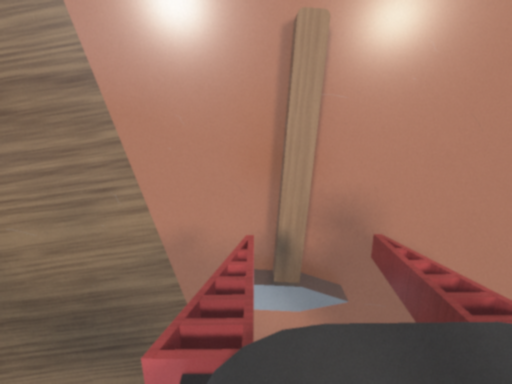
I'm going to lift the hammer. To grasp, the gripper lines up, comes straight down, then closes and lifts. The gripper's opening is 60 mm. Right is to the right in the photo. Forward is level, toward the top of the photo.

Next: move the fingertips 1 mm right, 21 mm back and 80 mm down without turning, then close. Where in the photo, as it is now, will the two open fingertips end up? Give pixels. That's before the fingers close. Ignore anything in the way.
(256, 224) and (331, 223)

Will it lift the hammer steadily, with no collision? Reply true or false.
true
